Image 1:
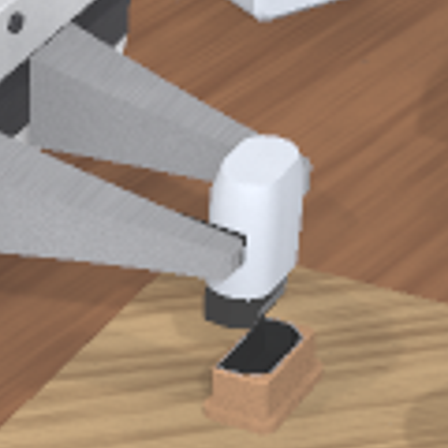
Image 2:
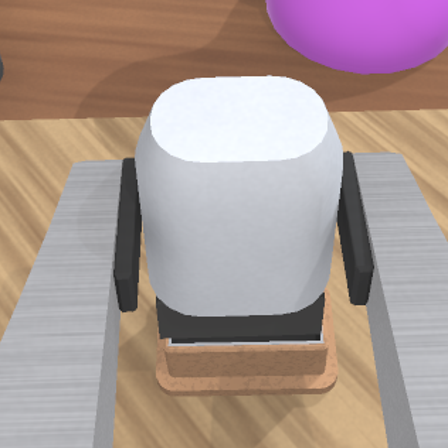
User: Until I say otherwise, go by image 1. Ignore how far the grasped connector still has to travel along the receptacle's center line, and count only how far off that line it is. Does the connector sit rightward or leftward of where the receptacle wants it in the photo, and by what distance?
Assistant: Leftward, 3.3 mm

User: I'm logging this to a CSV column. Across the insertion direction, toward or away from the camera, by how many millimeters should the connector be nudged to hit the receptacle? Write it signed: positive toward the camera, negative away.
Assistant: 2.7

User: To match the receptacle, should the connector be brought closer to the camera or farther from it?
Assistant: Closer

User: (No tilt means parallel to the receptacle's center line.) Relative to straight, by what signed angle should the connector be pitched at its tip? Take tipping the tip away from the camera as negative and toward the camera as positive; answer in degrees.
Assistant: +4°

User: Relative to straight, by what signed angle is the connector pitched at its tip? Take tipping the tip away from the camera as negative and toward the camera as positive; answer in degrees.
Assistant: -4°

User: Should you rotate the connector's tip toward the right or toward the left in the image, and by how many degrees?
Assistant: Toward the right, 5°

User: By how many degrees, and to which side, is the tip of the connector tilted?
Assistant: 5° to the left

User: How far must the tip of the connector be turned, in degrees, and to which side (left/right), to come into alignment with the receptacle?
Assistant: 5 degrees, right
